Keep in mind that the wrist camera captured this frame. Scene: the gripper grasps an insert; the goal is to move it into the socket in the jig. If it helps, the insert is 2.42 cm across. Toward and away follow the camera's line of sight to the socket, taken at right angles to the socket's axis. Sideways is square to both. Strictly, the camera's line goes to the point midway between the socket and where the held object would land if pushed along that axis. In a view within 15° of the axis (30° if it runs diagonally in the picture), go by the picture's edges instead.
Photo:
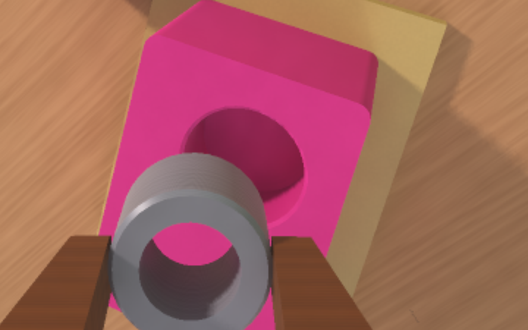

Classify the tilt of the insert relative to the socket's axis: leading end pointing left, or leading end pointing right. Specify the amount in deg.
11° left

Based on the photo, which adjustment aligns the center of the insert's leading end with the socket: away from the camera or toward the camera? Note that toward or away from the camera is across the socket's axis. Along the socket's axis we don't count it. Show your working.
Leading end at (193, 223), socket at (241, 169)
Gap along the axis ≈ 26.7 mm
Pushed straight in, it lands at (232, 156)
Its miss has a component of 6.8 px toward the camera
Scale that way ≈ 4.42 px/mm
Offset = 6.8 / 4.42 = 1.5 mm
Answer: Away

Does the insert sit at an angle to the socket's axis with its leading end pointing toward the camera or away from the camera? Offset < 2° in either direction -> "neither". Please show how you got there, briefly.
Leading end at (193, 223)
10 mm back along its center line: (191, 253)
If it were straight, that would be at (174, 256)
The difference has a component of 10.4 px toward the camera
At about 5.61 px/mm, that's 10.4 / 5.61 = 1.9 mm
Its rear end leans asin(1.9 / 10) = 11° that way, so its leading end points away from the camera
Answer: Away

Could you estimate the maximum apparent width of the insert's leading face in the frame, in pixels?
144

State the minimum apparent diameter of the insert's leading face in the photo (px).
138

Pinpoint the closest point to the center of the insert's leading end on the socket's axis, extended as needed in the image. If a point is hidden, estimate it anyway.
(204, 239)
